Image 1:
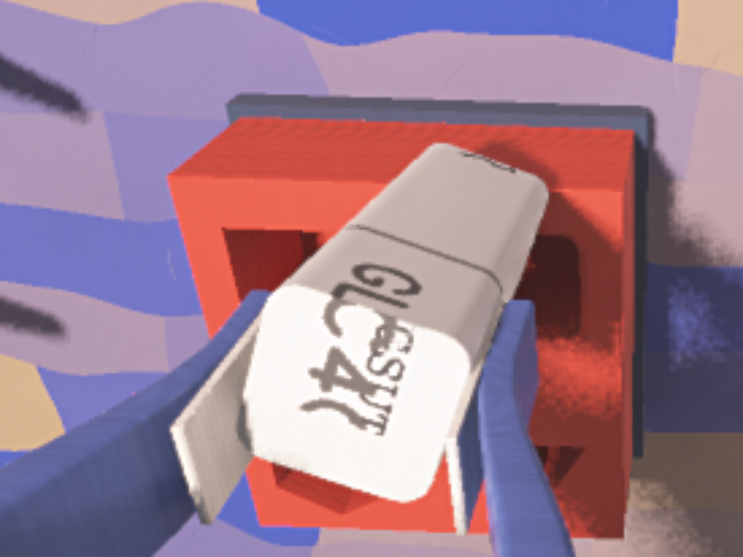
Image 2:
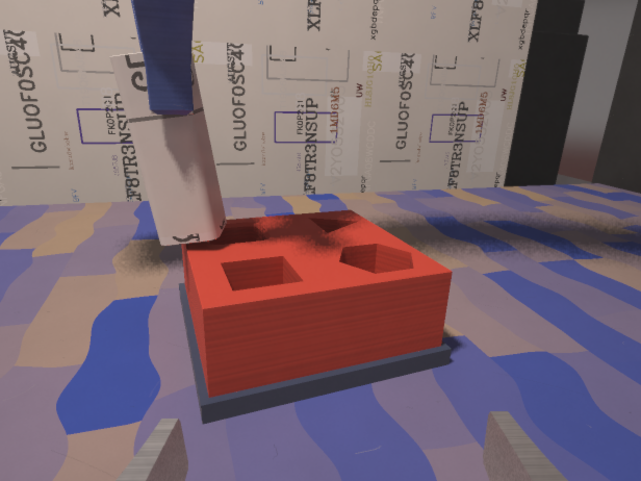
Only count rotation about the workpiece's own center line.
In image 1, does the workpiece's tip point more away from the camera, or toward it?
away
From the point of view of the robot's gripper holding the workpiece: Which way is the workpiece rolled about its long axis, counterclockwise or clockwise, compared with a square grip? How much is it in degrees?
19° clockwise
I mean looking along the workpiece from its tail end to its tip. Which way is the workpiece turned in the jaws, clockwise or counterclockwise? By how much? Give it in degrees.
19° clockwise
